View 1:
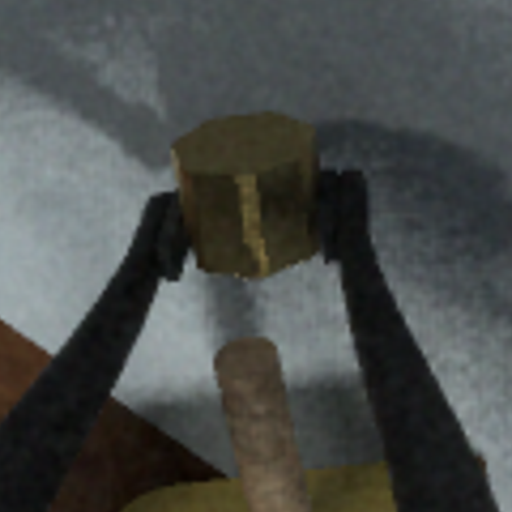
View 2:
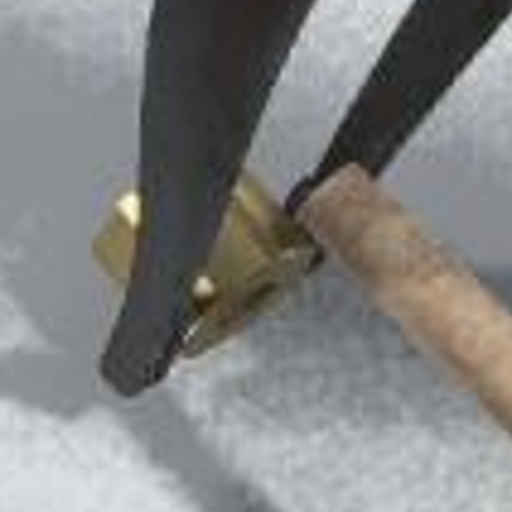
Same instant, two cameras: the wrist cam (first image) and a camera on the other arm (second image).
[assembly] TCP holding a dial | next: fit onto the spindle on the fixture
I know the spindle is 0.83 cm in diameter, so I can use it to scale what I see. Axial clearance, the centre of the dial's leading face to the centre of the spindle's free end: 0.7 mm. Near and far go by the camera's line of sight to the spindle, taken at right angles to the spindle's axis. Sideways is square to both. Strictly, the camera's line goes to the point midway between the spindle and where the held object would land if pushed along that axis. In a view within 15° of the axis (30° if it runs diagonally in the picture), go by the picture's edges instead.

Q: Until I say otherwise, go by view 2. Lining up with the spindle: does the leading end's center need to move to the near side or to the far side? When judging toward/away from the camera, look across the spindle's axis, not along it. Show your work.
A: View 2: leading end at [246, 305], spindle at [326, 191]
View 1: leading end at [257, 241], spindle at [245, 357]
Let g be the gap along the axis, d the offset away from view 2's camera, and s the offset to the right in view 2
s ≈ -14.5 mm
In view 2 it looks -3.6 mm out along the axis: 0.98 g - 0.2 d - 0.01 s = -3.6
In view 1 it looks 5.5 mm across the axis (right is positive): 0.72 d + 0.69 s = 5.5
Solving: g = 0.6 mm, d = 21.5 mm
=> near side
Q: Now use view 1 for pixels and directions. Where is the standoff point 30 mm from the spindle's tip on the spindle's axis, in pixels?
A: [196, 143]
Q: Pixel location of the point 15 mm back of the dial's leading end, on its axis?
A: [245, 151]
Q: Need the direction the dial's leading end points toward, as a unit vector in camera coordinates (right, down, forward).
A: [0.06, 0.89, 0.45]
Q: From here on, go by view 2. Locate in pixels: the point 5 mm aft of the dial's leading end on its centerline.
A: [219, 273]
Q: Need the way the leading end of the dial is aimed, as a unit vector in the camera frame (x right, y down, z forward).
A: [0.55, 0.76, -0.36]
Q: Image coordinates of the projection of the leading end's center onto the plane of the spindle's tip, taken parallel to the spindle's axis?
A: [250, 309]
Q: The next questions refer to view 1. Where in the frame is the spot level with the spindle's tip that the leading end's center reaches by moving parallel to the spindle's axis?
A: [258, 245]
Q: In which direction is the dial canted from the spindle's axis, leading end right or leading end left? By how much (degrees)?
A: left, 3°
